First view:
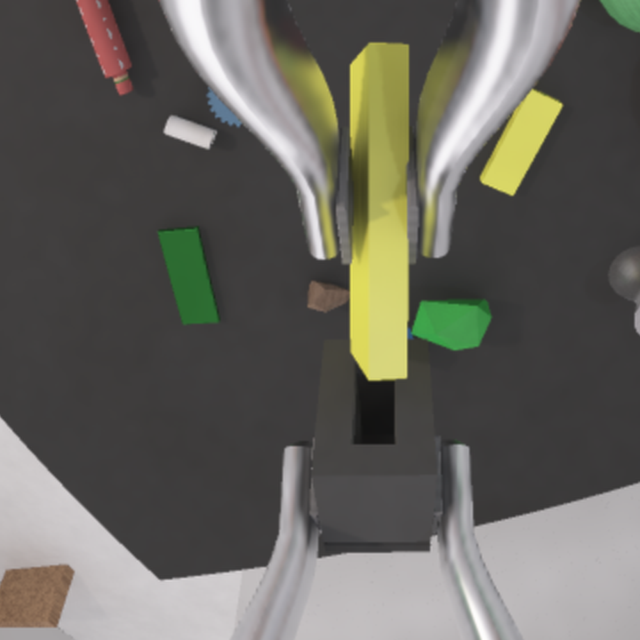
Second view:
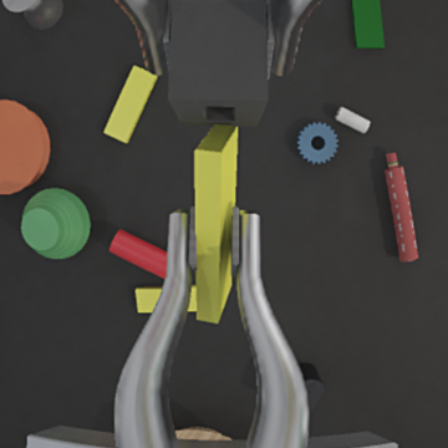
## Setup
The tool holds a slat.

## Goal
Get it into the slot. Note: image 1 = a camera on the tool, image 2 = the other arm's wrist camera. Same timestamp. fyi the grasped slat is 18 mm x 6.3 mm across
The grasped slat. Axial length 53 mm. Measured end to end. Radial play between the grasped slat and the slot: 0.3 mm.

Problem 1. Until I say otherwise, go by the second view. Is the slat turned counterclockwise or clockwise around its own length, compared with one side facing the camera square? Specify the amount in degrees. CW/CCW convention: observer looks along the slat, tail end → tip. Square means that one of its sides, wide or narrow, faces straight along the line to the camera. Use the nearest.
13 deg counterclockwise
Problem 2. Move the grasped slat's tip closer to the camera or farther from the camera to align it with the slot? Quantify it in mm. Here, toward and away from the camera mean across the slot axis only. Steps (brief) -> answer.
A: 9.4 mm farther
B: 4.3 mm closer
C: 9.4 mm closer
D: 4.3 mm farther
The second view: tip at (217, 137), slot at (219, 115)
The first view: tip at (376, 364), slot at (375, 400)
Let g be the gap along the axis, d the offset away from the second view's camera, and s the offset to the right in the second view
s ≈ -0.3 mm
In the second view it looks 5.4 mm out along the axis: 0.98 g + 0.19 d = 5.4
In the first view it looks 6.3 mm out along the axis: 0.66 g + 0.75 d + 0.04 s = 6.3
Solving: g = 4.7 mm, d = 4.3 mm
Answer: B
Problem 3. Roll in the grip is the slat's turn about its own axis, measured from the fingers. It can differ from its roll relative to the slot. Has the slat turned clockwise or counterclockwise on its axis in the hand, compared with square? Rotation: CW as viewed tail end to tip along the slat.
counterclockwise
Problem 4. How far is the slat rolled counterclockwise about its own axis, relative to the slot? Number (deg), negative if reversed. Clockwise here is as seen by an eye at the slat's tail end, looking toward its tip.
12
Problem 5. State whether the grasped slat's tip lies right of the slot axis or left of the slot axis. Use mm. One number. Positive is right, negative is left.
-0.3
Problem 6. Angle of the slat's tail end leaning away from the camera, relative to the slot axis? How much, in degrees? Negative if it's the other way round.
29
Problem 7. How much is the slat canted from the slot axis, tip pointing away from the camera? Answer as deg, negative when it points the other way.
-29
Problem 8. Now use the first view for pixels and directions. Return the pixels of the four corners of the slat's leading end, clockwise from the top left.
(350, 352), (383, 350), (406, 378), (368, 381)
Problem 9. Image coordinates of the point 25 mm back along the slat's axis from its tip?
(377, 221)
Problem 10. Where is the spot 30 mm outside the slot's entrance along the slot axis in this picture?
(369, 261)
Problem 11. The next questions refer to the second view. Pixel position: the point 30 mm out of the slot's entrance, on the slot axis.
(218, 243)
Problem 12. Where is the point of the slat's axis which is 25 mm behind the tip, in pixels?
(216, 224)
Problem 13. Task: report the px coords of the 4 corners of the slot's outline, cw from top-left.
(202, 106), (234, 107), (233, 122), (206, 121)
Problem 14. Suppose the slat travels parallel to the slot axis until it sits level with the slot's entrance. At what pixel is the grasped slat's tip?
(218, 118)
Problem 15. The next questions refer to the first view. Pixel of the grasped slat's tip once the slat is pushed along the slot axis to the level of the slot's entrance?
(377, 382)
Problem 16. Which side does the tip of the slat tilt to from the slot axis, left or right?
left
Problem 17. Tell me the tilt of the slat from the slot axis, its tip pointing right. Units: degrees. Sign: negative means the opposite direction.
-2
